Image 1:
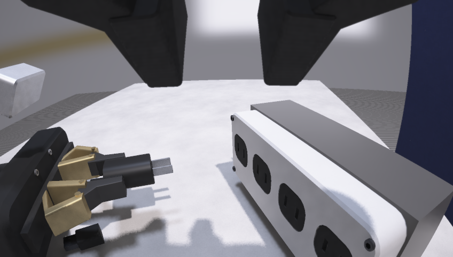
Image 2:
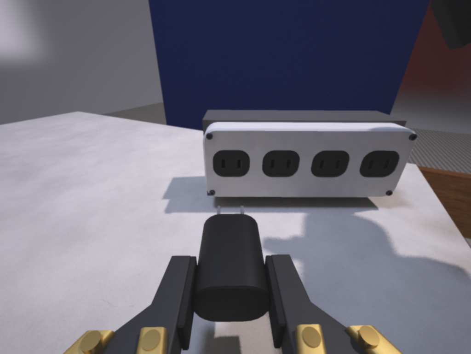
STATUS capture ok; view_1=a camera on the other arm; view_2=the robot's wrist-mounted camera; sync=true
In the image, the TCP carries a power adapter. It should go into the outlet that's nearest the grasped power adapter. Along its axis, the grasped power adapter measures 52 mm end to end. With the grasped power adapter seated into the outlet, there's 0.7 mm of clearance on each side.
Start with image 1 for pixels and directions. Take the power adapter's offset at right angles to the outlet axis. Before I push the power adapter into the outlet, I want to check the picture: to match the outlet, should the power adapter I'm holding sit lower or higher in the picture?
higher

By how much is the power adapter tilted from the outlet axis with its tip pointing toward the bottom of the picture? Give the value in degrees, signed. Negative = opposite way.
0
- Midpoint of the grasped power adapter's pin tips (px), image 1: (171, 164)
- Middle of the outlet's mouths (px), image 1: (240, 150)
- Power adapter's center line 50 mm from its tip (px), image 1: (109, 175)
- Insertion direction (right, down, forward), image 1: [0.95, -0.15, 0.28]
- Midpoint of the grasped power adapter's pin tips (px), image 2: (230, 210)
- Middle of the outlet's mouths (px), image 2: (231, 164)
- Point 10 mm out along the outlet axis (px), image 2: (231, 169)
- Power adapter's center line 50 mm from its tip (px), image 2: (231, 299)
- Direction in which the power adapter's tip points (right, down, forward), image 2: [-0.02, -0.47, 0.88]
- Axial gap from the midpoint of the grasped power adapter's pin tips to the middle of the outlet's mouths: 57.0 mm
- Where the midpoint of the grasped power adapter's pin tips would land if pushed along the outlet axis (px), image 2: (231, 165)
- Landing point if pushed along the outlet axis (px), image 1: (240, 151)
